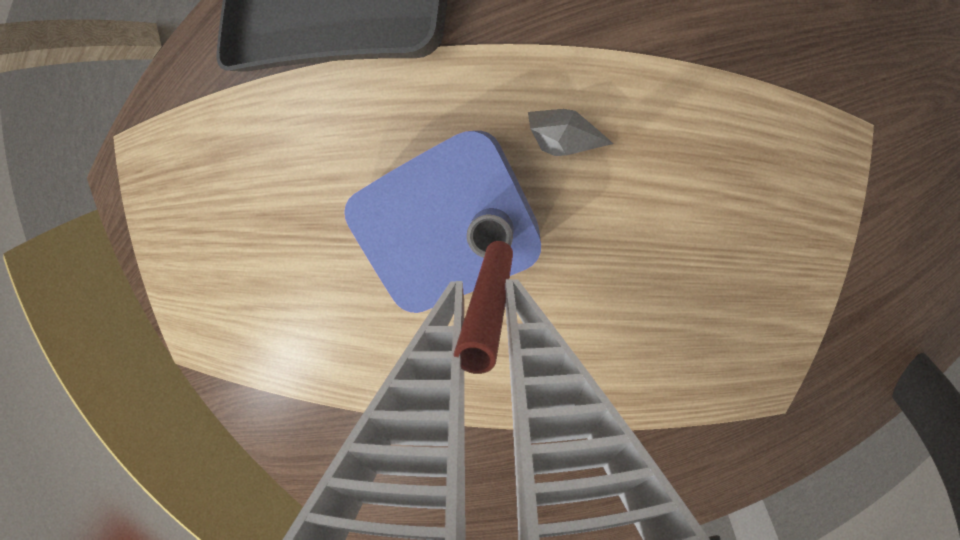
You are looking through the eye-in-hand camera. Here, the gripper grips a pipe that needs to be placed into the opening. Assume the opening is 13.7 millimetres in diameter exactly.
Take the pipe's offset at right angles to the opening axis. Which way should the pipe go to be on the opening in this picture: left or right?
left
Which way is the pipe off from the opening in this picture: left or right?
right
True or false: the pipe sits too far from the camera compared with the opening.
True
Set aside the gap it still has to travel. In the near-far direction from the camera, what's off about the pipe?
It's too far from the camera.
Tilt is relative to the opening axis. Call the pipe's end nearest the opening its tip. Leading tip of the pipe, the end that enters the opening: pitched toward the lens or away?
Toward the lens
